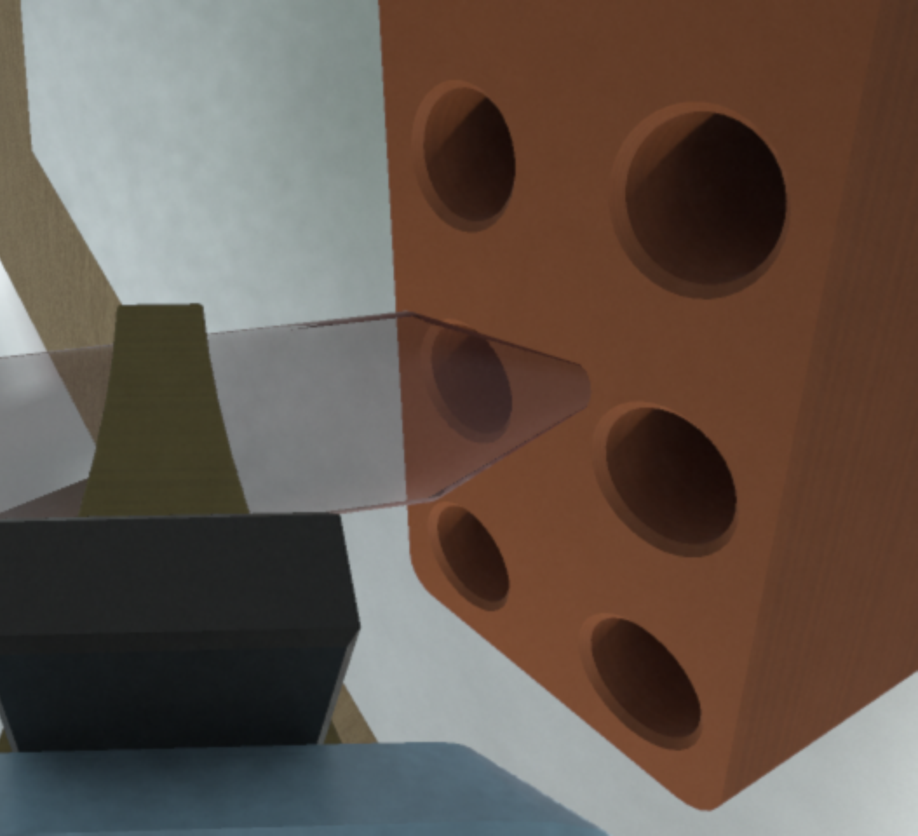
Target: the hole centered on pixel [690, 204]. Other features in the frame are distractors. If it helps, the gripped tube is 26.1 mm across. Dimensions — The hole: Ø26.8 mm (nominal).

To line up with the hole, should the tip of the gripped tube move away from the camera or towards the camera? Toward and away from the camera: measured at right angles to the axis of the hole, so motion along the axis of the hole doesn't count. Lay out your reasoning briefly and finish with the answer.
Leading end at (577, 386), hole at (690, 204)
Gap along the axis ≈ 34.4 mm
Pushed straight in, it lands at (749, 309)
Its miss has a component of 8.4 px towards the camera
Scale that way ≈ 5.99 px/mm
Offset = 8.4 / 5.99 = 1.4 mm
Answer: away
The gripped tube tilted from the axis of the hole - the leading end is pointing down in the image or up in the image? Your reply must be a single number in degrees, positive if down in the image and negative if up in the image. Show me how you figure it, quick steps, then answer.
Leading end at (577, 386)
50 mm back along its center line: (223, 430)
If it were straight, that would be at (268, 525)
The difference has a component of 102.8 px up in the image
At about 7.86 px/mm, that's 102.8 / 7.86 = 13.1 mm
Its back end leans asin(13.1 / 50) = 15° that way, so its leading end points down in the image
Answer: 15
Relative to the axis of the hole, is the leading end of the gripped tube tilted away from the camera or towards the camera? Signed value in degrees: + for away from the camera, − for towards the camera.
-11
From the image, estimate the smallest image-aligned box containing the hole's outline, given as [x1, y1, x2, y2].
[617, 114, 777, 287]
